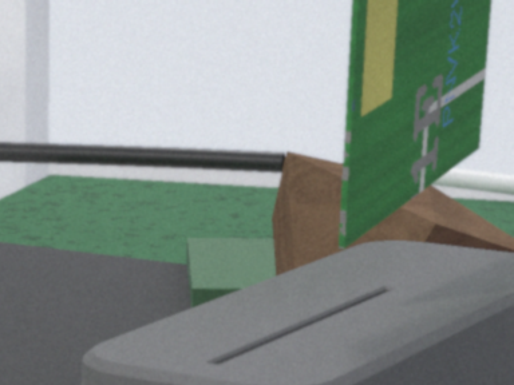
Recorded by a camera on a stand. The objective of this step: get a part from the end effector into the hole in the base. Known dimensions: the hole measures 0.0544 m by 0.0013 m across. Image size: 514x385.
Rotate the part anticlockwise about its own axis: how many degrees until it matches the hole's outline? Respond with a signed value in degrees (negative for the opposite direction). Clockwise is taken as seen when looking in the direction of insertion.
-3

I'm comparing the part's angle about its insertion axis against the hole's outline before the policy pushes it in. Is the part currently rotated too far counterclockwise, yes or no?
Yes.

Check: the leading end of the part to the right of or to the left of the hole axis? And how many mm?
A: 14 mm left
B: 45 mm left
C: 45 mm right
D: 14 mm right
D

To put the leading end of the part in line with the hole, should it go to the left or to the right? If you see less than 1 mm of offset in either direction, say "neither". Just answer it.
left

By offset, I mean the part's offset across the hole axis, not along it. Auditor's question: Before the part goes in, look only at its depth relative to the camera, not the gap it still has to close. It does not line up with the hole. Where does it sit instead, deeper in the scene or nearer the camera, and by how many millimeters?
Deeper in the scene, 29 mm

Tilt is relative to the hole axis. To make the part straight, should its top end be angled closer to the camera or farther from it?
It should be angled farther from the camera.

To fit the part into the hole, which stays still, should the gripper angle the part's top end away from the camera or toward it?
Angle the top end 8 degrees away from the camera.
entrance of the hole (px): (307, 322)
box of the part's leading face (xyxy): [342, 151, 476, 247]
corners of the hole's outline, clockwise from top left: (212, 360), (382, 288), (390, 289), (221, 361)
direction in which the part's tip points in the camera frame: [0.02, 0.91, 0.41]
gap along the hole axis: 13 mm
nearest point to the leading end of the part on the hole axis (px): (311, 229)
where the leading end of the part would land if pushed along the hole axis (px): (408, 282)
